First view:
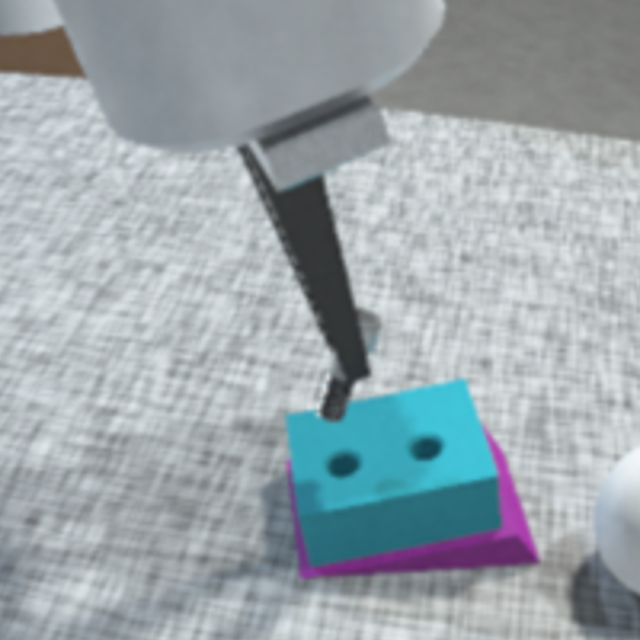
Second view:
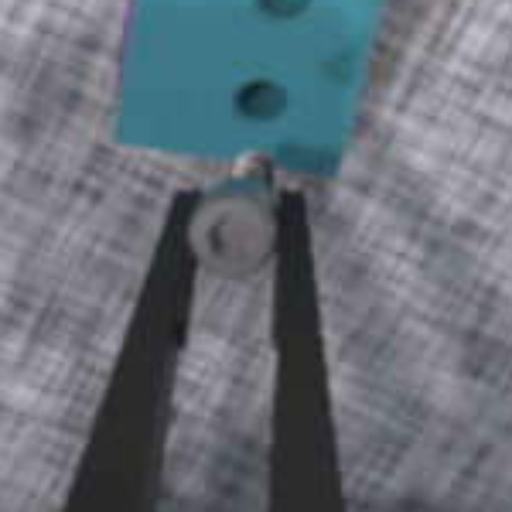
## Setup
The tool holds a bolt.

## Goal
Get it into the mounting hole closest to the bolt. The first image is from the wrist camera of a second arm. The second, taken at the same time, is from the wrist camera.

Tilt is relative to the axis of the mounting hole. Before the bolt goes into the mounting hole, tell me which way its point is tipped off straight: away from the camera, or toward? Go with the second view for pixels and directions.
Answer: Away

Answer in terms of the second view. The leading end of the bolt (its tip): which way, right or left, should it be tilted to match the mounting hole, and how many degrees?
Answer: Left, 4°

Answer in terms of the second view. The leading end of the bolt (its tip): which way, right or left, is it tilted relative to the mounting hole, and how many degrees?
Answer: Right, 4°

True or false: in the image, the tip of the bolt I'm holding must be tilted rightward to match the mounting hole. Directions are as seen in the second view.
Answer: False
